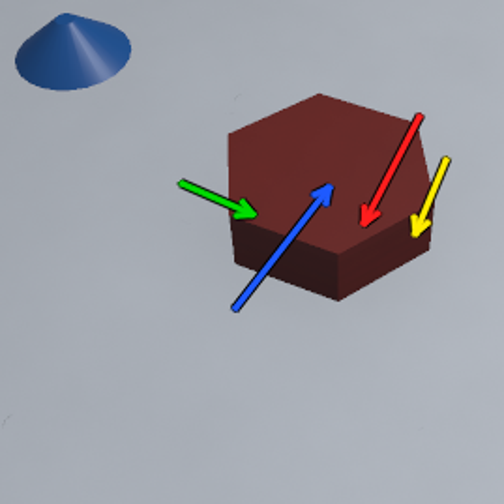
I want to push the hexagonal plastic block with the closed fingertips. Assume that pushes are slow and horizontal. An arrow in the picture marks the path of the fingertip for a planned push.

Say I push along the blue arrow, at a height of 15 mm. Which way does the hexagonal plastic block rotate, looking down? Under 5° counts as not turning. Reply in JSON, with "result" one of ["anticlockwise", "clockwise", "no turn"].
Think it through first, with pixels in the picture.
The push goes from (235, 308) to (329, 187).
In the picture, it goes mostly up.
The center of mass is at (328, 192). Projected to the push's height, it's at (328, 187).
The push's line passes through the center of mass.
Pushing up, through the center of mass, slides it with almost no turn.
Answer: {"result": "no turn"}
